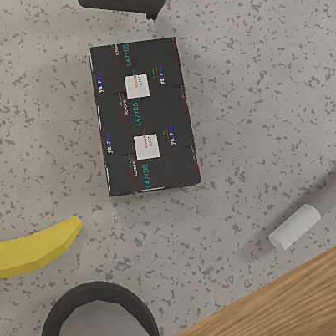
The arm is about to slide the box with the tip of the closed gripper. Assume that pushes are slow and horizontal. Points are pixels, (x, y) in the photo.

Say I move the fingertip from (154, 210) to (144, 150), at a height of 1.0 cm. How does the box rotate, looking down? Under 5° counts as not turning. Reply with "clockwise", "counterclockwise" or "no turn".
no turn
